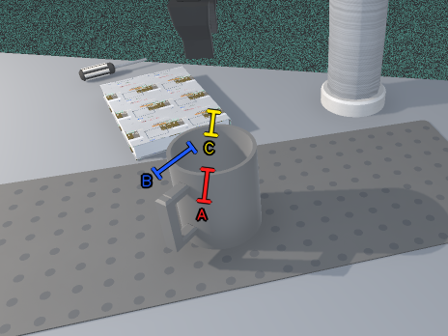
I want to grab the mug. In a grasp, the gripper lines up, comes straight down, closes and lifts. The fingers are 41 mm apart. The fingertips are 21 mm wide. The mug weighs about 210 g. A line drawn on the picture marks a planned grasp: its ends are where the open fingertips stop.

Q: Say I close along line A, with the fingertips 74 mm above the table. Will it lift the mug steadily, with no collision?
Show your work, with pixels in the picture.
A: Open fingertips: (207, 169) and (203, 201)
Way in: clear.
The fingers overlap it by 13 mm from their tips.
Width at the pads: 6 mm
Once gripped, the pads press on it about 10° from head-on.
Weight: about 210 g
Center of mass: (214, 195), 32 mm horizontally from the middle of where it's gripped
The pads can hold that.
Answer: Yes
